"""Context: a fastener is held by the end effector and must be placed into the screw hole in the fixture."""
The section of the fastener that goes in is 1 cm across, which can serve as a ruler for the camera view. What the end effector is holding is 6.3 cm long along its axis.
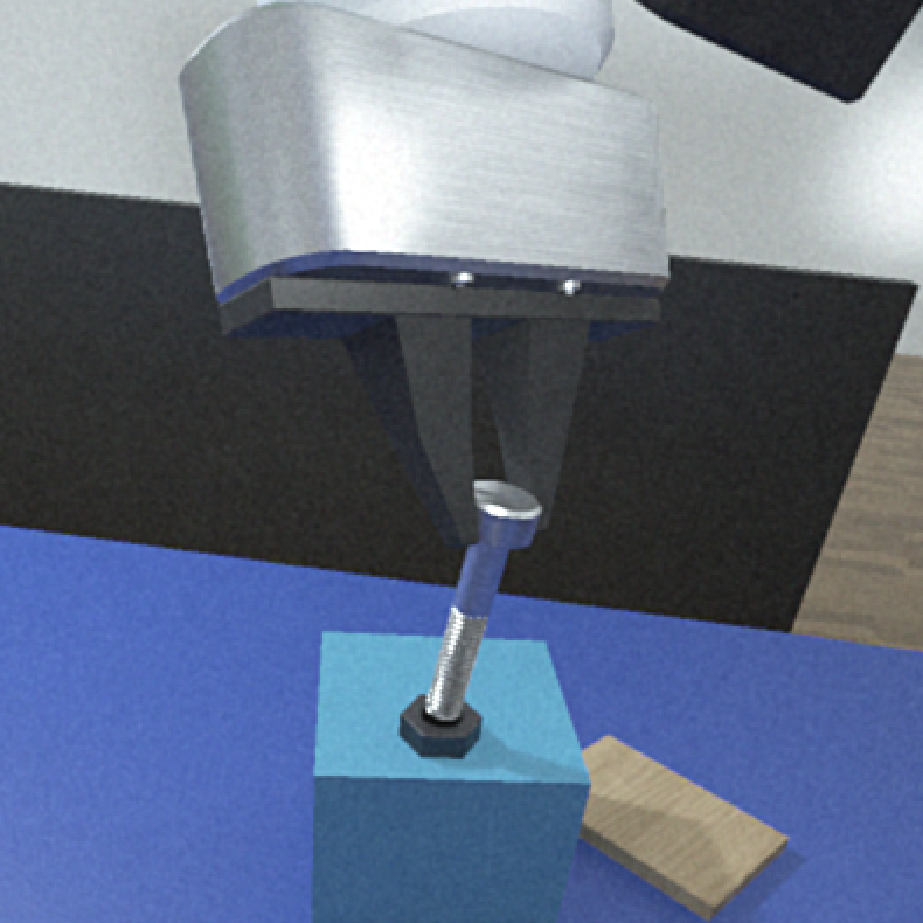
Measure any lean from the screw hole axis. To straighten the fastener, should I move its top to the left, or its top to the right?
Top to the left
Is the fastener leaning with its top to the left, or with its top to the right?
Top to the right
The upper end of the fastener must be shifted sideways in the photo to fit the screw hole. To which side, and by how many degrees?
Left, 8°
